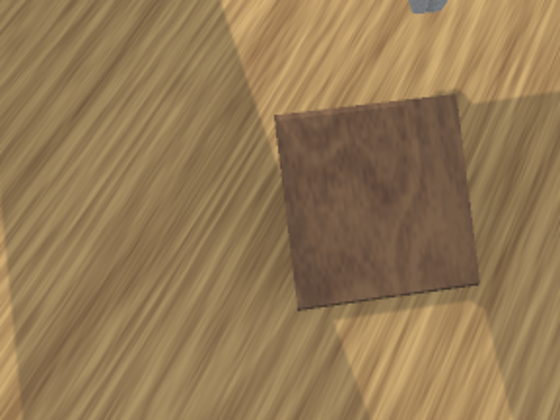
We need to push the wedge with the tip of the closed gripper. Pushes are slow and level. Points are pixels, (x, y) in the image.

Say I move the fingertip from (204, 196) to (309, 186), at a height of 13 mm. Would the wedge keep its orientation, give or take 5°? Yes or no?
Yes
